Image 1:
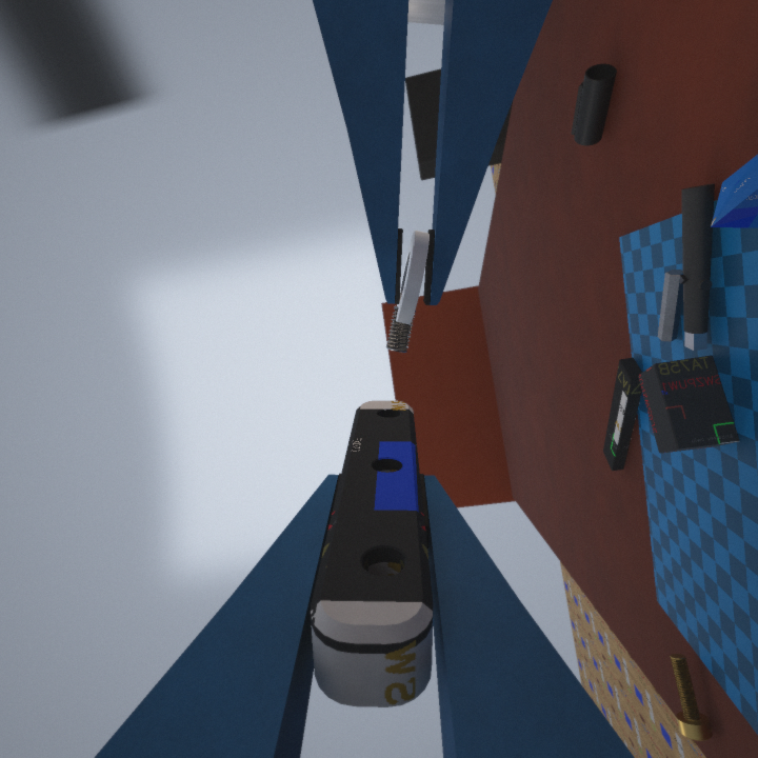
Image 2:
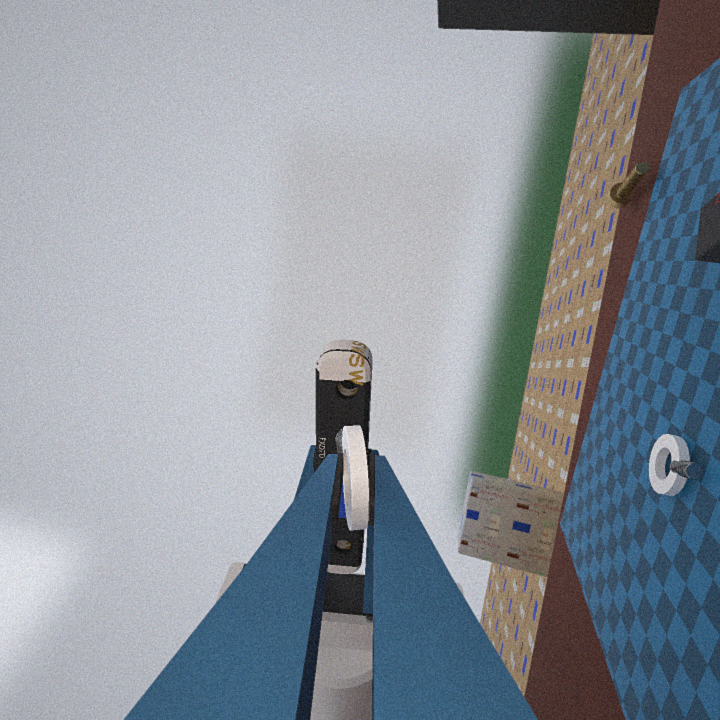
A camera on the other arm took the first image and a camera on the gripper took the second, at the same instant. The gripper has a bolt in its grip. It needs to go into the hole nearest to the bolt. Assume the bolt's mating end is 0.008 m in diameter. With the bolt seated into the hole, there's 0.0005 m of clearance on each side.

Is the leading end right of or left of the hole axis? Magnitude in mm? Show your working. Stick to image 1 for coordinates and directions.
Leading end at [396, 349], hole at [389, 412]
Gap along the axis ≈ 25.9 mm
Pushed straight in, it lands at [396, 419]
Its miss has a component of 7.2 px right
Scale that way ≈ 2.69 px/mm
Offset = 7.2 / 2.69 = 2.7 mm
Answer: 2.7 mm right
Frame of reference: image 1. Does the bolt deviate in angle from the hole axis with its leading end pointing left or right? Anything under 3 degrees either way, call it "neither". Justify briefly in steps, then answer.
Leading end at [396, 349]
30 mm back along its center line: [414, 263]
If it were straight, that would be at [396, 261]
The difference has a component of 18.4 px right
At about 3.01 px/mm, that's 18.4 / 3.01 = 6.1 mm
Its back end leans asin(6.1 / 30) = 12° that way, so its leading end points left
Answer: Left
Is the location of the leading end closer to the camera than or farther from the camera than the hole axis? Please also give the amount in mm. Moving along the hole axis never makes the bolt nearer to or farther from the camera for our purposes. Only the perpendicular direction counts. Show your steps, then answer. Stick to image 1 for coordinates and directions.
Image 1: leading end at [396, 349], hole at [389, 412]
Image 2: leading end at [346, 437], hole at [346, 390]
Let g be the gap along the axis, d the offset away from image 1's camera, and s the offset to the right in image 1
s ≈ 2.7 mm
In image 1 it looks 21.9 mm out along the axis: 0.93 g + 0.36 d = 21.9
In image 2 it looks 16.6 mm out along the axis: 0.45 g - 0.88 d - 0.18 s = 16.6
Solving: g = 25.9 mm, d = -6.2 mm
Answer: 6.2 mm closer
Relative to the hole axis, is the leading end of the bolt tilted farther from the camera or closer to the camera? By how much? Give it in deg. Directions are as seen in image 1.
4 degrees closer
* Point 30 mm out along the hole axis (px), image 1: [388, 334]
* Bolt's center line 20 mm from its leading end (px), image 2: [352, 467]
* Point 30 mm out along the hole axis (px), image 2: [337, 427]
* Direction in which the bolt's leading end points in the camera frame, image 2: [-0.13, -0.31, 0.94]
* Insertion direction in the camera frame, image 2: [0.08, -0.37, 0.93]
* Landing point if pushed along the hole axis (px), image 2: [353, 404]
